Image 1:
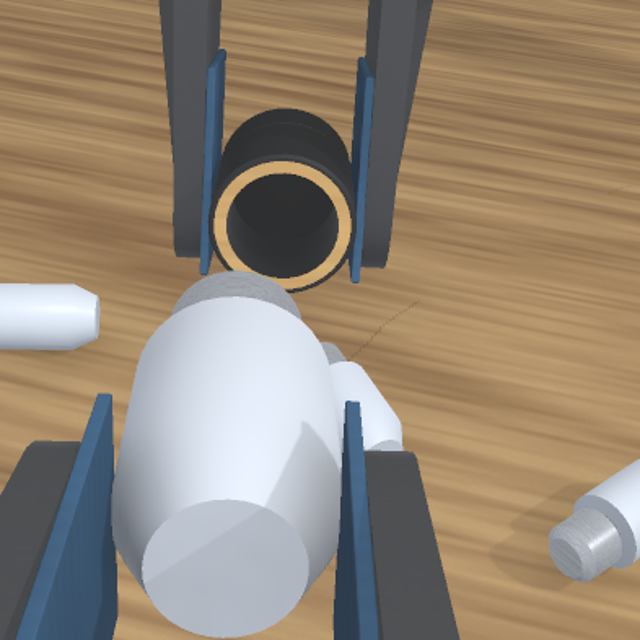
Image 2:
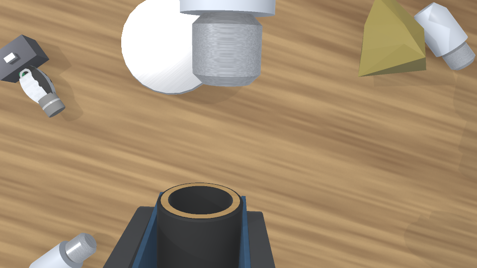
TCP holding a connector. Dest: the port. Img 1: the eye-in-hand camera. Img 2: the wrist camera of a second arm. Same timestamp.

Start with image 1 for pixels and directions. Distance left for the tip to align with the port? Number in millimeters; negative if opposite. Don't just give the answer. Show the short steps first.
Tip at [236, 323], port at [282, 226]
Gap along the axis ≈ 26.5 mm
Pushed straight in, it lands at [248, 235]
Its miss has a component of 33.3 px left
Scale that way ≈ 7.64 px/mm
Offset = 33.3 / 7.64 = 4.4 mm
Answer: -4.4
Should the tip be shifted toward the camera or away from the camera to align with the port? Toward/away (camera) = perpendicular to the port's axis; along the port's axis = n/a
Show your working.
Image 1: tip at [236, 323], port at [282, 226]
Image 2: tip at [226, 83], port at [200, 199]
Let g be the gap along the axis, d the offset away from image 1's camera, and s the offset to the right in image 1
s ≈ -4.4 mm
In image 1 it looks 10.8 mm out along the axis: 0.36 g + 0.93 d + 0.04 s = 10.8
In image 2 it looks 24.4 mm out along the axis: 0.9 g + 0.44 d + 0.04 s = 24.4
Solving: g = 26.6 mm, d = 1.5 mm
Answer: Toward
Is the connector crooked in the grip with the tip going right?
No
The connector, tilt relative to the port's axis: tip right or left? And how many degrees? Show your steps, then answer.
Tip at [236, 323]
30 mm back along its center line: [229, 478]
If it were straight, that would be at [215, 477]
The difference has a component of 13.8 px right
At about 11.84 px/mm, that's 13.8 / 11.84 = 1.2 mm
Its back end leans asin(1.2 / 30) = 2° that way, so its tip points left
Answer: 2° left
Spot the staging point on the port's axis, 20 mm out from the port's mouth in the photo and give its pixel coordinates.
[279, 288]
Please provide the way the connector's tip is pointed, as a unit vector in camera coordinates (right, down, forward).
[-0.05, -0.34, 0.94]
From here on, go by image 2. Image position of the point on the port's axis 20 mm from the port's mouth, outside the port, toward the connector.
[204, 113]
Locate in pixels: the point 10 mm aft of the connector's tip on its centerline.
[227, 34]
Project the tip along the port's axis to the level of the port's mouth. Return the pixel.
[220, 196]
